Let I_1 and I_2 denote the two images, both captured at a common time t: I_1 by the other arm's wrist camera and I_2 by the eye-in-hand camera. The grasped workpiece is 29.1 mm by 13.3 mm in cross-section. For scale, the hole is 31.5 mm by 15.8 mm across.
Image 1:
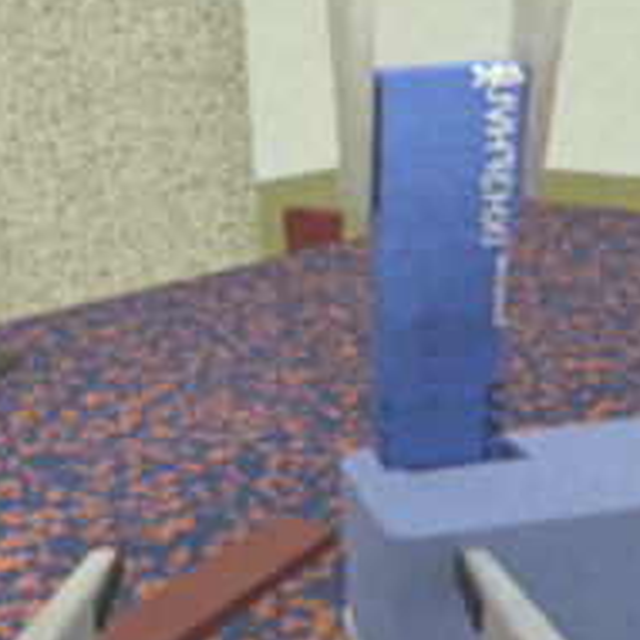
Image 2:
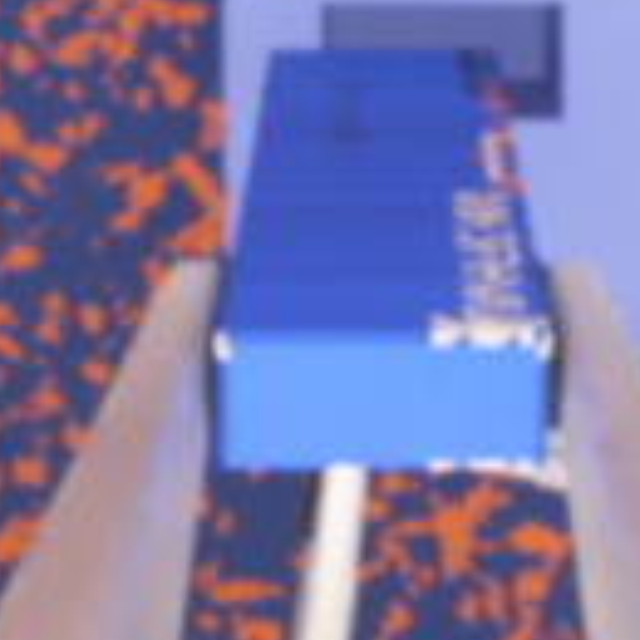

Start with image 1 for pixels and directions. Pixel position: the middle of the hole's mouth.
(460, 455)

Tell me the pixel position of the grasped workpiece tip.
(434, 454)

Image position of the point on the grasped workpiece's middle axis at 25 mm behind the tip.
(437, 358)

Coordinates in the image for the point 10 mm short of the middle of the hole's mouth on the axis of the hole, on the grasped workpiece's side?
(459, 417)

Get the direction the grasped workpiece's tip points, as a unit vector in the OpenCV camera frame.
[0.04, 0.90, 0.44]

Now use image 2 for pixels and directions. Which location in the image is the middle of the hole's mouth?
(442, 61)

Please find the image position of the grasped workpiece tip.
(383, 97)

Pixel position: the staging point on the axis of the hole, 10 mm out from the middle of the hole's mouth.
(444, 74)

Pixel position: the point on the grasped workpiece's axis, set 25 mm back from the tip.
(383, 161)

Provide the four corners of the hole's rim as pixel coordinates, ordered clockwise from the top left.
(322, 1), (564, 2), (562, 120), (322, 120)

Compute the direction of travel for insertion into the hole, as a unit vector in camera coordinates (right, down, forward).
[0.01, -0.15, 0.99]

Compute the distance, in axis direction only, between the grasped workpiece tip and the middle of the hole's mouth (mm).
2.6

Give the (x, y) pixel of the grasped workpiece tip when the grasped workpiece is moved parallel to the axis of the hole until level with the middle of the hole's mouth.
(383, 93)

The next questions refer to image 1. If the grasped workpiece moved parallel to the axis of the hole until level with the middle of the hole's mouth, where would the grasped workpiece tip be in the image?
(435, 464)

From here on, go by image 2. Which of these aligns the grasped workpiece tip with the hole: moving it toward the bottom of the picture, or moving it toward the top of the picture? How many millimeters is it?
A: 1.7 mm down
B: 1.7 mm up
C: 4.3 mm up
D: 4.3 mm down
C

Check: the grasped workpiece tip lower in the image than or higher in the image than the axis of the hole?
Lower

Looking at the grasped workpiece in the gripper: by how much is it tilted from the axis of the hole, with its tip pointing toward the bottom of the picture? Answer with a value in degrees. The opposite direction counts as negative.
-7

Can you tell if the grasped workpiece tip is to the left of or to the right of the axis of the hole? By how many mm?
7.7 mm left

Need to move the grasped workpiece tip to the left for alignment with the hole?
No
